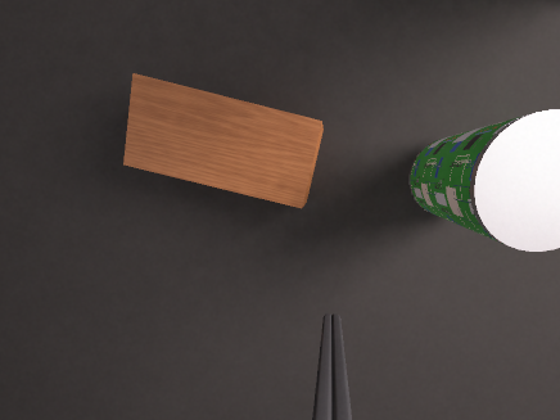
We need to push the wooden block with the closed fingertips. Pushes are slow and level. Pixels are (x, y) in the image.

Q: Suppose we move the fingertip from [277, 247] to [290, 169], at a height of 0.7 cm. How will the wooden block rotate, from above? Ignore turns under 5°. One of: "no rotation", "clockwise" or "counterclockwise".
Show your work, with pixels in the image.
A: In the image, it goes mostly up.
The center of mass is at [231, 145]. Projected to the push's height, it's at [237, 147].
The push's line passes right of the center of mass.
Pushing up, right of the center of mass, turns it counterclockwise.
Answer: counterclockwise
